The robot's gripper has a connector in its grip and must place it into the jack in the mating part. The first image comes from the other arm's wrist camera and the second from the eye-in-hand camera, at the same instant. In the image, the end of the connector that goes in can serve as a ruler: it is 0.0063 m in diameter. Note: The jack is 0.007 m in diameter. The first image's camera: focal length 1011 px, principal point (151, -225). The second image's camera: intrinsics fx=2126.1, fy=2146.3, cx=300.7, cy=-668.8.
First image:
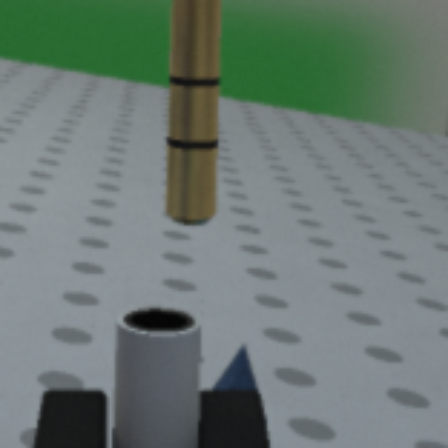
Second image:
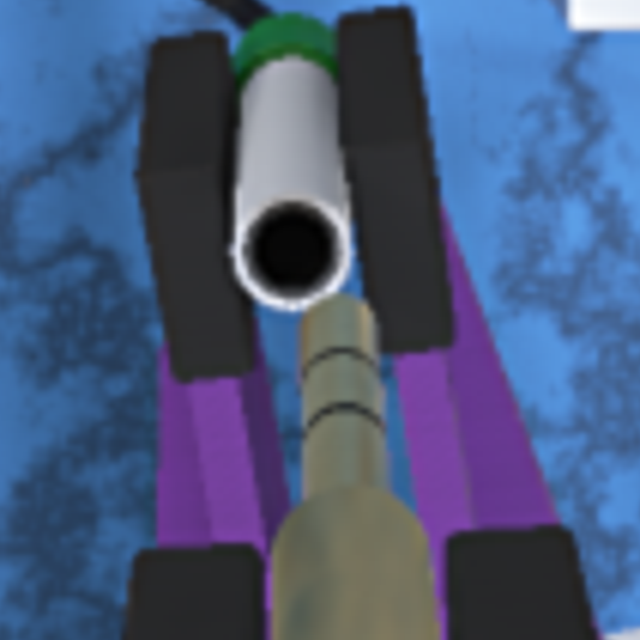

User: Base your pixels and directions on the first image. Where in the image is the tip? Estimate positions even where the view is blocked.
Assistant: (190, 220)
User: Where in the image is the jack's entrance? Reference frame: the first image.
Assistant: (158, 320)
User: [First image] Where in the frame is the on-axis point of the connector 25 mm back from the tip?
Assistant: (196, 15)
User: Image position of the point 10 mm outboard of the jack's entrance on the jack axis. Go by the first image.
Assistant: (161, 234)
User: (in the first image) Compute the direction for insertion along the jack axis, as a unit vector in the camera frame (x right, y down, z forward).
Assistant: [-0.03, 0.98, -0.20]
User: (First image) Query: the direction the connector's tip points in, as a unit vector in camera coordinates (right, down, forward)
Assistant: [-0.04, 0.99, -0.16]
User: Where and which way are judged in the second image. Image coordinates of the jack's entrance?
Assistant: (292, 250)
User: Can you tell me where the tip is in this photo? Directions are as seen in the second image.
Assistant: (337, 324)
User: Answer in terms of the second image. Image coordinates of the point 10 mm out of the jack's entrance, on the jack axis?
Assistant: (293, 307)
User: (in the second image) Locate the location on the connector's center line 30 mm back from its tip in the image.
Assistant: (351, 561)
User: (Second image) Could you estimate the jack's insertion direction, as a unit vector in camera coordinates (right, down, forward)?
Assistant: [-0.01, -0.04, 1.00]
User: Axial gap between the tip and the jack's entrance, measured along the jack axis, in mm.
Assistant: 12 mm
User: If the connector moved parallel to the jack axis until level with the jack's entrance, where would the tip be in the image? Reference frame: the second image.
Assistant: (334, 256)
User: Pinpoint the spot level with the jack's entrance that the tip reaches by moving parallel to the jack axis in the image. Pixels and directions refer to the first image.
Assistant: (187, 324)
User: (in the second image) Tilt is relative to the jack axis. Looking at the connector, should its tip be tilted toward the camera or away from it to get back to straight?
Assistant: away
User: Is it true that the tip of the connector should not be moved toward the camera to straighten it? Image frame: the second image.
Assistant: Yes
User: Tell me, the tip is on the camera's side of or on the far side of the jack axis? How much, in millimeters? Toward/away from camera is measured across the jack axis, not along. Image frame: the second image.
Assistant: Far side, 1 mm
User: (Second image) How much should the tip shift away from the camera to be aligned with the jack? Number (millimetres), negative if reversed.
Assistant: -1
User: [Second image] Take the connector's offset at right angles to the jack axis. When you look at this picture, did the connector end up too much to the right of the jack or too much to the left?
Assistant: right
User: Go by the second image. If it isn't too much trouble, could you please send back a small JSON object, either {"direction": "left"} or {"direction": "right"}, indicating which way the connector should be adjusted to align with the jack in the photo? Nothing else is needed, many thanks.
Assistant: {"direction": "left"}
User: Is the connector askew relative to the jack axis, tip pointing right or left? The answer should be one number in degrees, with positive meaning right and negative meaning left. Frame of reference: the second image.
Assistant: 0
